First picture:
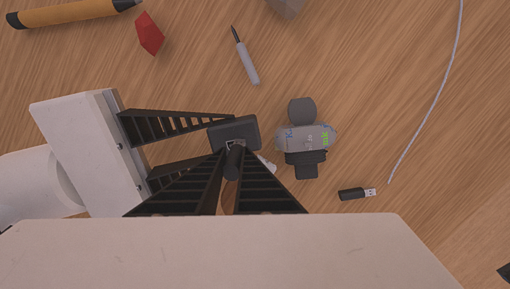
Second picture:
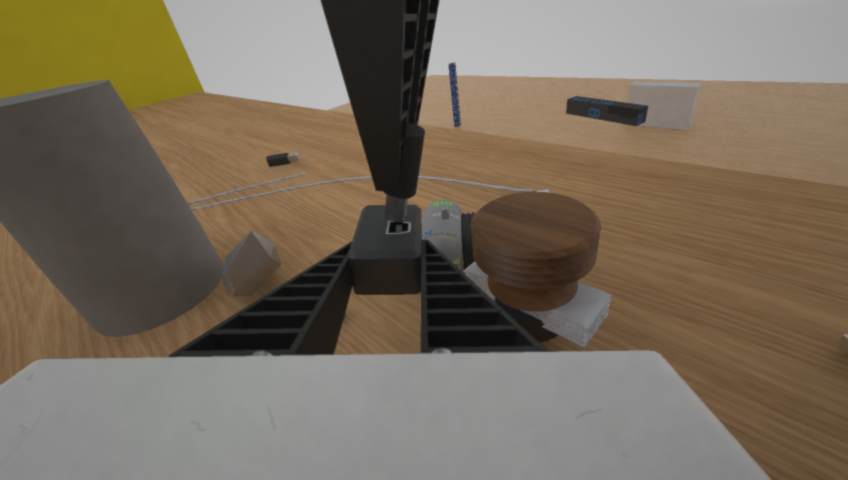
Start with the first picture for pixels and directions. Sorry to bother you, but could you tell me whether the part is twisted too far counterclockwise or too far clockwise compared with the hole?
Clockwise
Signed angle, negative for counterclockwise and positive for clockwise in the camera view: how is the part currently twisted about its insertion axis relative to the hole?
9.8°
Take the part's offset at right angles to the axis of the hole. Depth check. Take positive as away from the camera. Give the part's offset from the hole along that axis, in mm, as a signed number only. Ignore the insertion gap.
-4.1
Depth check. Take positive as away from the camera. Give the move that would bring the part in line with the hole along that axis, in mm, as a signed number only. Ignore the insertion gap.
+4.1
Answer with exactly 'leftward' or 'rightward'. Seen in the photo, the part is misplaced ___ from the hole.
rightward
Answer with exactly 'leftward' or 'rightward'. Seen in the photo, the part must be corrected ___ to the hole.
leftward
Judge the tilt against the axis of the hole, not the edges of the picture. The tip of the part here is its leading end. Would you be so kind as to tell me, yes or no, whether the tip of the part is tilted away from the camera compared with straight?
No
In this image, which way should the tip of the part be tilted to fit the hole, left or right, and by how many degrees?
Left, 3.7 degrees
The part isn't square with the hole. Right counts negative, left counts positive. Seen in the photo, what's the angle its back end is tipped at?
3.7°
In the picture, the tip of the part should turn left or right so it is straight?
left
